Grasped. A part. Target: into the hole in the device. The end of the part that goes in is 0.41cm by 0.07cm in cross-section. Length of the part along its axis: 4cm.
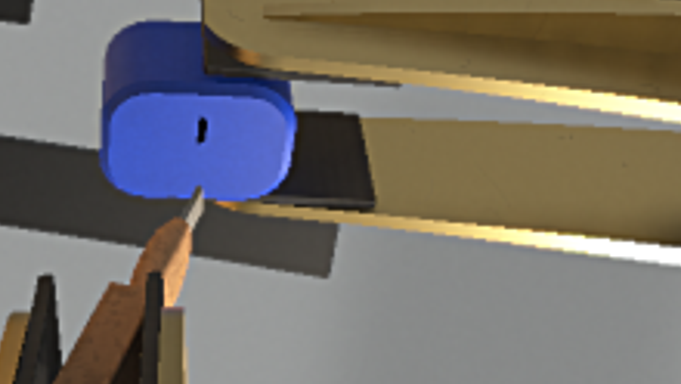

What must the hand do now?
Swing the part's back end 19° right and 4° away from the camera, pivoting on its leading end. Roll it 5° clockwise, as seen from its back end. Shift the part 0.06 cm right and 0.50 cm away from the camera. Then guide it straight in.
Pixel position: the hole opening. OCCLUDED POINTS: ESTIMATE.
(202, 130)
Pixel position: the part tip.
(200, 198)
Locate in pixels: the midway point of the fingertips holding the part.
(107, 361)
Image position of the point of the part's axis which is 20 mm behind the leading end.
(144, 304)
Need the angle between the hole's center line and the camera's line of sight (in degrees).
37
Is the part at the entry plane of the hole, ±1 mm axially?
no
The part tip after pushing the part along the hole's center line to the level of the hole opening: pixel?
(196, 100)
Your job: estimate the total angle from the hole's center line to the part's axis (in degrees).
19
